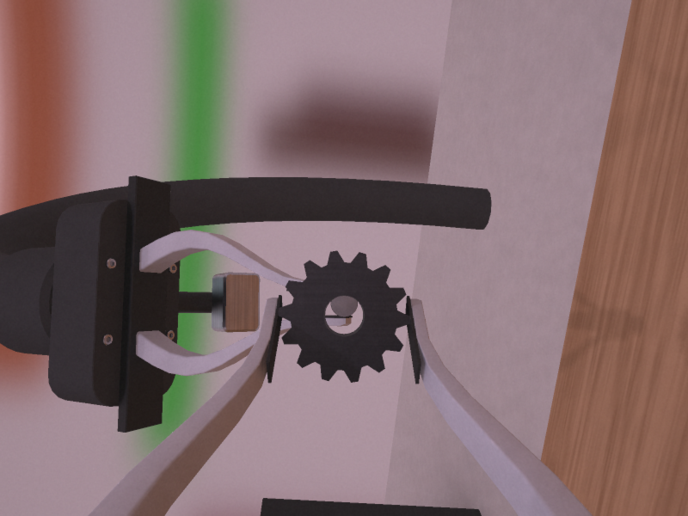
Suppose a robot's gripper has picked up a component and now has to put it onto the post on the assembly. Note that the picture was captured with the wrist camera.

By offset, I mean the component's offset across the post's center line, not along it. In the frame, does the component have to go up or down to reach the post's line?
It has to go up in the frame.

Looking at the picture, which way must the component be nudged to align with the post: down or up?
Up

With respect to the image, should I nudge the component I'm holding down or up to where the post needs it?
up
